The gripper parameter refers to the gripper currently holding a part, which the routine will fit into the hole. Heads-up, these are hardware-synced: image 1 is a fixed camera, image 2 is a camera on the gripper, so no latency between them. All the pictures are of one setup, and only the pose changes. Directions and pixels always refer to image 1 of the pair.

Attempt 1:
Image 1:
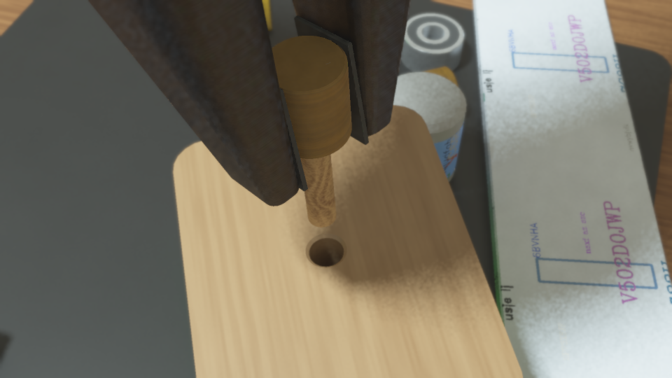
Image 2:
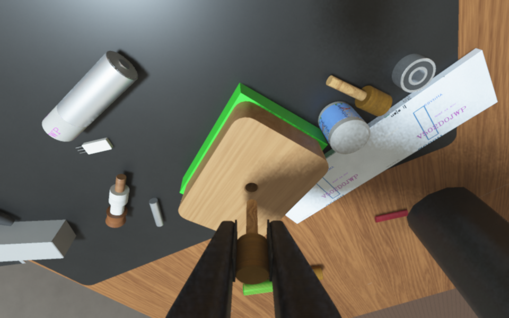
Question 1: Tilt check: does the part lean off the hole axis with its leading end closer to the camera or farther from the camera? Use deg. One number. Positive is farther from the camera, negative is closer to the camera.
0.0

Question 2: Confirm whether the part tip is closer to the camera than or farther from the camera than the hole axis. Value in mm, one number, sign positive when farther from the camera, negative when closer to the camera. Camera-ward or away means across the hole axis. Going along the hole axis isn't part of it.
0.0
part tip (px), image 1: [322, 215]
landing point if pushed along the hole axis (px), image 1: [326, 250]
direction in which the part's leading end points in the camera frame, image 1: [0.06, 0.63, 0.77]

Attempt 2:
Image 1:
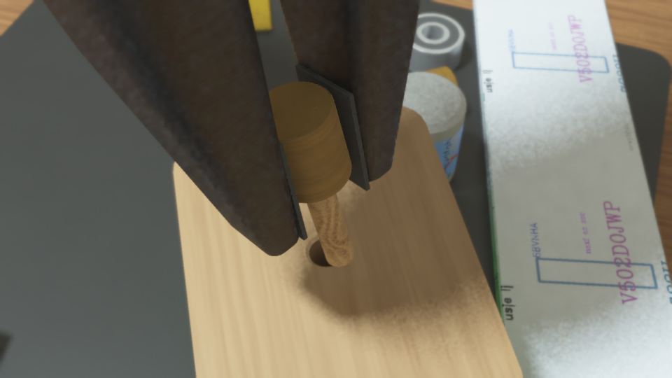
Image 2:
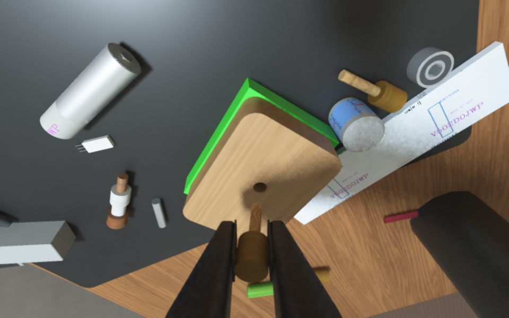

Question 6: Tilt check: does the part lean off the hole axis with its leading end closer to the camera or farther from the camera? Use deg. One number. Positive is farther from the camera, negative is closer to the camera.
-1.9

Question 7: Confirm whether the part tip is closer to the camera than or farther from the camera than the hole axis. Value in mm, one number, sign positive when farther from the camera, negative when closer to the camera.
-7.6
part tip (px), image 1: [340, 254]
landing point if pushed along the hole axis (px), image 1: [342, 274]
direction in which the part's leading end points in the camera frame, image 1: [0.20, 0.64, 0.74]
